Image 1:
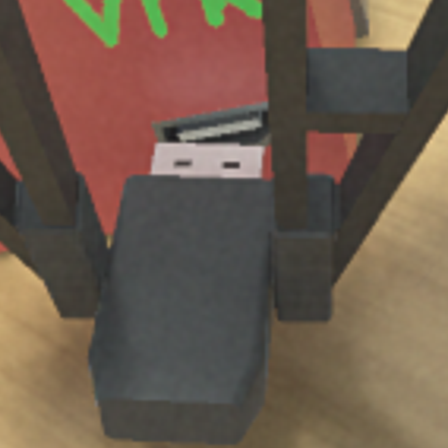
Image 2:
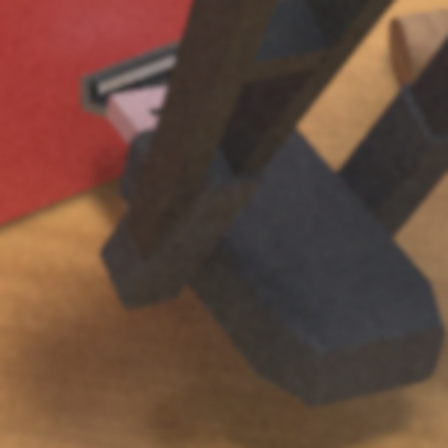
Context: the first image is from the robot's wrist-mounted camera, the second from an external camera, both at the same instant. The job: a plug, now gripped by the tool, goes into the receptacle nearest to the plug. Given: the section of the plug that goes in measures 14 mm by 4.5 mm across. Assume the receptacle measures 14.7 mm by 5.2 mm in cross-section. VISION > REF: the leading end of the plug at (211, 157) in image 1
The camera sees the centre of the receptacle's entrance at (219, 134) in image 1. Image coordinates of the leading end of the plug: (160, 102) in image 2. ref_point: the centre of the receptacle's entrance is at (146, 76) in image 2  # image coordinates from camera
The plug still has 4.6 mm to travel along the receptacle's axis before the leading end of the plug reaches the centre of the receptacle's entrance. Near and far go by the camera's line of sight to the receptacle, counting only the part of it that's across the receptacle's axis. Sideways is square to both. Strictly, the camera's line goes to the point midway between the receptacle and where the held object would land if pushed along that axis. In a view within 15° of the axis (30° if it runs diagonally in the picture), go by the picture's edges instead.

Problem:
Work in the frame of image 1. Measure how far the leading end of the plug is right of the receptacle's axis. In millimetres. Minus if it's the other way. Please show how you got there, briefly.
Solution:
Tip at (211, 157), receptacle at (219, 134)
Gap along the axis ≈ 4.6 mm
Pushed straight in, it lands at (213, 134)
Its miss has a component of 5.8 px left
Scale that way ≈ 7.51 px/mm
Offset = 5.8 / 7.51 = 0.8 mm
So: -0.8
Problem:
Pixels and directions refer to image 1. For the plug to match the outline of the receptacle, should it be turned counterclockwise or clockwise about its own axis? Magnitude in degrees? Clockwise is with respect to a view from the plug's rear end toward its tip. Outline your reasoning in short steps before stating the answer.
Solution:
Across its tip, its midline runs from (158, 155) to (264, 159)
Matched to the receptacle, that would run from (160, 165) to (262, 149)
So it's rolled about 13° clockwise
So: counterclockwise, 13°
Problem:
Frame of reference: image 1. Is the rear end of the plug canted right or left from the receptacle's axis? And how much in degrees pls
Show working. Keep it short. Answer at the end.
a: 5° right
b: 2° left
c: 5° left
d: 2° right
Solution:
Tip at (211, 157)
30 mm back along its center line: (186, 322)
If it were straight, that would be at (196, 324)
The difference has a component of 10.1 px left
At about 8.54 px/mm, that's 10.1 / 8.54 = 1.2 mm
Its rear end leans asin(1.2 / 30) = 2° that way, so its tip points right
So: b
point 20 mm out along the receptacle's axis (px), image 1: (210, 237)
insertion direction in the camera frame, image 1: [0.01, -0.81, 0.58]
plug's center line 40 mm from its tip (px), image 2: (349, 333)
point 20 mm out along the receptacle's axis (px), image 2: (239, 184)
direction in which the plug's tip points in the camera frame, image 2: [-0.49, -0.46, 0.74]
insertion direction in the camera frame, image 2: [-0.52, -0.47, 0.72]
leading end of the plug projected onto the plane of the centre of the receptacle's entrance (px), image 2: (140, 78)
